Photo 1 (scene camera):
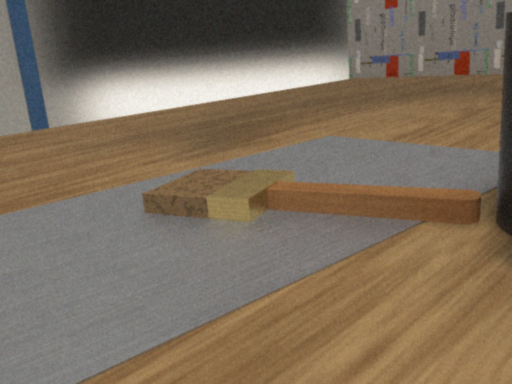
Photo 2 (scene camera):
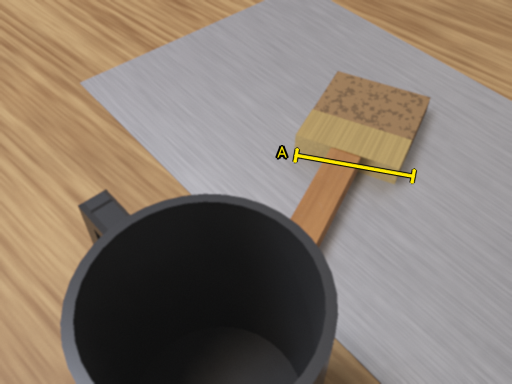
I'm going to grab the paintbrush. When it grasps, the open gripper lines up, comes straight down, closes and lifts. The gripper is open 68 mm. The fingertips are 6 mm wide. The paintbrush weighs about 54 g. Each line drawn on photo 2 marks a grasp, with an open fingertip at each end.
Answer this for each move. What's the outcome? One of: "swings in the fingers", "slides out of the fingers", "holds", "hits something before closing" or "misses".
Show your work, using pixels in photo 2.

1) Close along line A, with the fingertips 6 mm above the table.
Open fingertips: (296, 155) and (413, 176)
Way in: clear.
The fingers overlap it by 7 mm from their tips.
Width at the pads: 42 mm
Once gripped, the pads press on it about 10° from head-on.
Weight: about 54 g
Center of mass: (346, 154), 14 mm horizontally from the middle of where it's gripped
The pads can hold that.
Answer: holds
